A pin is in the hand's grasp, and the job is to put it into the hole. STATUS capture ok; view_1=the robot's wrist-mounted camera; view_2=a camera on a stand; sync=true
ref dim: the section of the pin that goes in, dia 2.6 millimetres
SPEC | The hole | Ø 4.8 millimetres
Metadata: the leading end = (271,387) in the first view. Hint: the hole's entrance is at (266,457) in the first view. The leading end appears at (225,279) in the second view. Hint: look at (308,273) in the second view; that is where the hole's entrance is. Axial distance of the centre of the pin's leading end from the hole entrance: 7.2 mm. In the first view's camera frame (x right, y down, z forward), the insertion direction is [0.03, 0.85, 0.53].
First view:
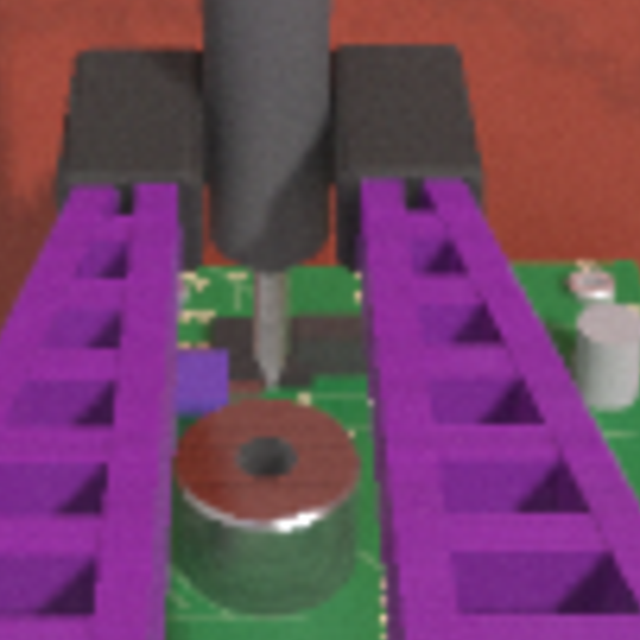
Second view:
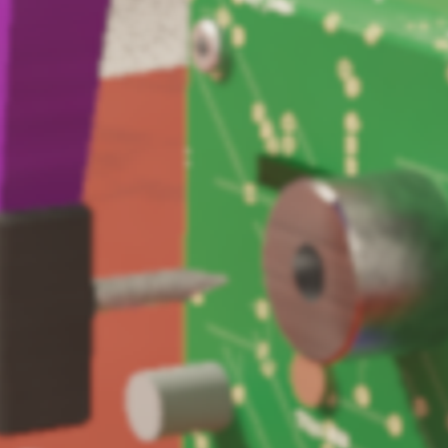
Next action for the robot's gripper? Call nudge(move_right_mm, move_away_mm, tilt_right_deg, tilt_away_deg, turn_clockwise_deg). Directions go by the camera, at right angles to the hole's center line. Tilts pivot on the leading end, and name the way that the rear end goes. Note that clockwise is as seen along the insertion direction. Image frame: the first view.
nudge(-0.5, 0.2, 0, 0, 0)
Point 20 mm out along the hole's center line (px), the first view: (262,250)
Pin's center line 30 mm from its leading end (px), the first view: (266,45)
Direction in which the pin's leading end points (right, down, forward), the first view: [0.03, 0.85, 0.53]
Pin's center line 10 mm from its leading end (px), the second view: (112,294)
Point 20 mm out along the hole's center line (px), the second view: (84,302)
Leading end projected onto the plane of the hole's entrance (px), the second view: (305,269)
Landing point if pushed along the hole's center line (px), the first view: (272,459)
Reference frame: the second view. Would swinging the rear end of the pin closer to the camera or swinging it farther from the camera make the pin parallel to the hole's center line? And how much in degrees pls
0 degrees
